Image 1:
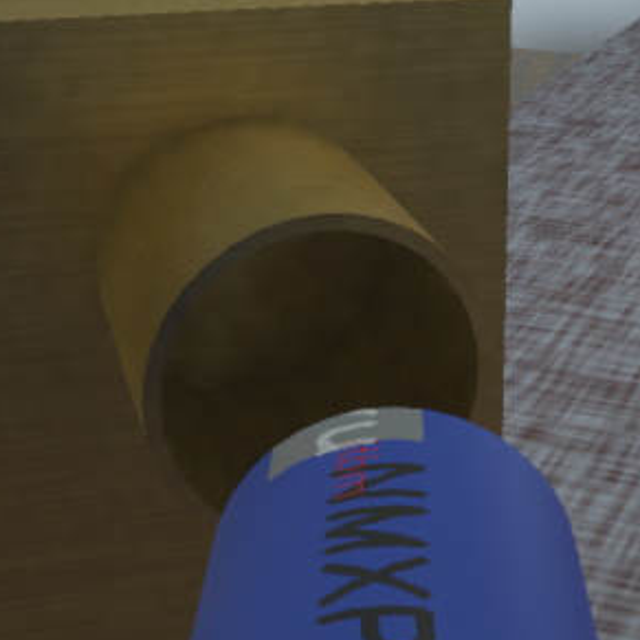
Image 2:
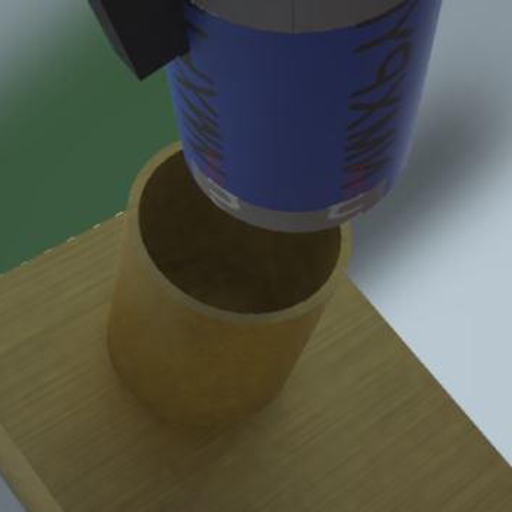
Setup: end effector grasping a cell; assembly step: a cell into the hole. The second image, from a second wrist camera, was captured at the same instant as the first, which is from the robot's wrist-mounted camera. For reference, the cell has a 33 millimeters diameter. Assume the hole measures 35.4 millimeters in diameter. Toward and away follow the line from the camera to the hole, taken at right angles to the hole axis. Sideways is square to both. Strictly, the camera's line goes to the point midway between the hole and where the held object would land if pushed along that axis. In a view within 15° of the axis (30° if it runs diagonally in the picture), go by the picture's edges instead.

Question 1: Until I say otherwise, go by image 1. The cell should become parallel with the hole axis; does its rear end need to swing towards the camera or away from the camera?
Away

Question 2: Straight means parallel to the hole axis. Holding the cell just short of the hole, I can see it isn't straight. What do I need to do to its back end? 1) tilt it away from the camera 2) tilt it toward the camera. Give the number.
1

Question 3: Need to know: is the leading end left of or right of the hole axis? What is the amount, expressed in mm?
Left, 3 mm

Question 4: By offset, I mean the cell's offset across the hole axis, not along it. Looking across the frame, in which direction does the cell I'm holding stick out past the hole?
To the left.

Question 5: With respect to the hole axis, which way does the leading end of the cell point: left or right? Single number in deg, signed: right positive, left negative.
14

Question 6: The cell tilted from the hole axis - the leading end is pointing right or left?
Right

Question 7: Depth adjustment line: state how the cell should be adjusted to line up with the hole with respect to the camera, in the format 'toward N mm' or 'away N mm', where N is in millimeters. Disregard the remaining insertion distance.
toward 3 mm

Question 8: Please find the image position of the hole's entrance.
(323, 386)

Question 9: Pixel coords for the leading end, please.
(394, 577)

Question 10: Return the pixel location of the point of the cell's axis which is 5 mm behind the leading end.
(394, 607)

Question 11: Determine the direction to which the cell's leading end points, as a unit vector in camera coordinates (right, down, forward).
[0.00, -0.23, 0.97]

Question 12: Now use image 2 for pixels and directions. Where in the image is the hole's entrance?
(241, 223)

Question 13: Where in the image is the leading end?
(296, 127)

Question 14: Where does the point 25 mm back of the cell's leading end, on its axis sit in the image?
(296, 21)

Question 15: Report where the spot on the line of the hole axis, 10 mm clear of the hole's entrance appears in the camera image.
(253, 189)

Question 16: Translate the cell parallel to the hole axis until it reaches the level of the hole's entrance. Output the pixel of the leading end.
(251, 246)

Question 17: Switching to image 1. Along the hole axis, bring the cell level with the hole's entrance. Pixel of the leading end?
(311, 427)

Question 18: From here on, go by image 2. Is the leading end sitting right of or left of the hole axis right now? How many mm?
Right, 3 mm

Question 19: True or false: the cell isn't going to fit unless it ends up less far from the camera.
False

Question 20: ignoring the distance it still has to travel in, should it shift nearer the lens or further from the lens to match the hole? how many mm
further from the lens, 4 mm
